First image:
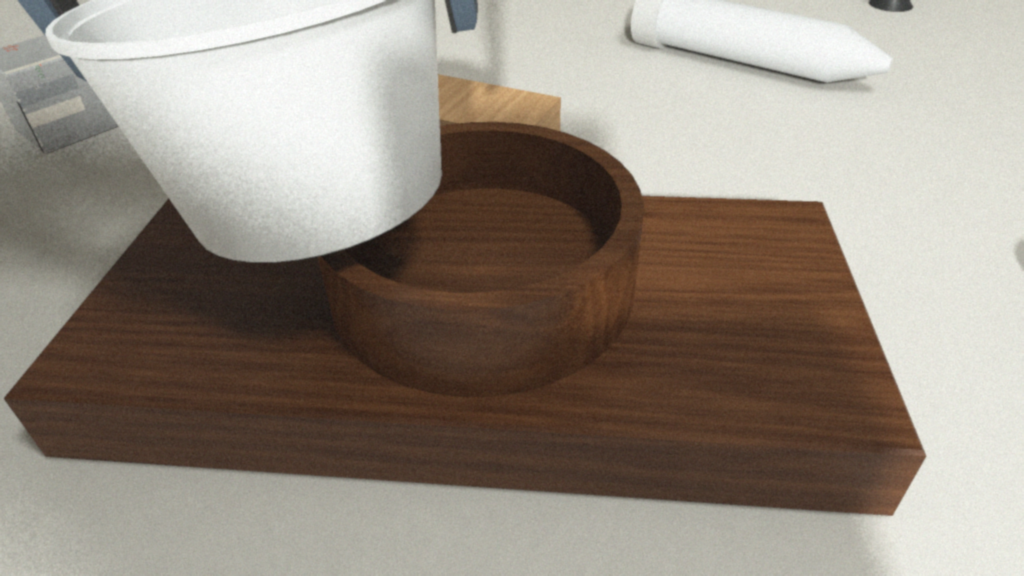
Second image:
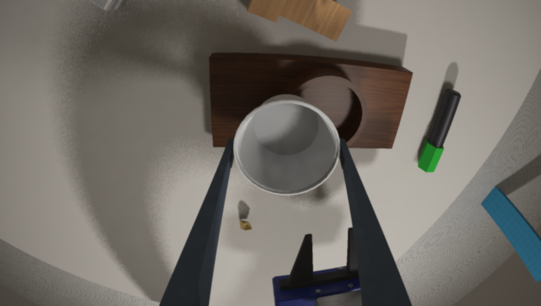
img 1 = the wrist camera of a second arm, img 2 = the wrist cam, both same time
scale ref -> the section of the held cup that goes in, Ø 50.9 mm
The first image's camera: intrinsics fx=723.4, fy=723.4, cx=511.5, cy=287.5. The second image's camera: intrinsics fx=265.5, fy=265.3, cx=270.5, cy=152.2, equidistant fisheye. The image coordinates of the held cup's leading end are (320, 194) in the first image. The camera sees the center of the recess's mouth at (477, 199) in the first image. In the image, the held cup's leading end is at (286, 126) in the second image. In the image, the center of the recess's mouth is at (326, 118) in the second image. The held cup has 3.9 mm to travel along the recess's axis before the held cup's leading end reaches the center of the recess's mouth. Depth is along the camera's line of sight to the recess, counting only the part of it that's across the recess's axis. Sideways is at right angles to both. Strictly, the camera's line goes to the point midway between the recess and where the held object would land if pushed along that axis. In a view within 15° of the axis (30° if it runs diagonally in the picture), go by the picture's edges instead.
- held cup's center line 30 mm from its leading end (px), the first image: (273, 49)
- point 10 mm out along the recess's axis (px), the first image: (474, 158)
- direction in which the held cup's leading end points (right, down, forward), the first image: [0.14, 0.81, 0.57]
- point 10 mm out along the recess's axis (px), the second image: (329, 124)
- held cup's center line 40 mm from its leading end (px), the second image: (286, 150)
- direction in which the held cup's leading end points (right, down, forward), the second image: [0.04, -0.47, 0.88]
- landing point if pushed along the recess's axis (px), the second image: (285, 124)
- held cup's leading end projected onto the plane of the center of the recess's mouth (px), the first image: (324, 209)
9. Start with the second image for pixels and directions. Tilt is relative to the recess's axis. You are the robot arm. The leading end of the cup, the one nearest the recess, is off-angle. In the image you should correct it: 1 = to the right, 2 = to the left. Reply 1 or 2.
2
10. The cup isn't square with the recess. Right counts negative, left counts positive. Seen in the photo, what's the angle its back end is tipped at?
4.2°
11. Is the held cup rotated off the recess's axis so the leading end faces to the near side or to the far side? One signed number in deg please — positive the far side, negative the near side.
7.4
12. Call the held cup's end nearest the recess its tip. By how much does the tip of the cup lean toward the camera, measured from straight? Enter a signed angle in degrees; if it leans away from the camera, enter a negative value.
-7.4°
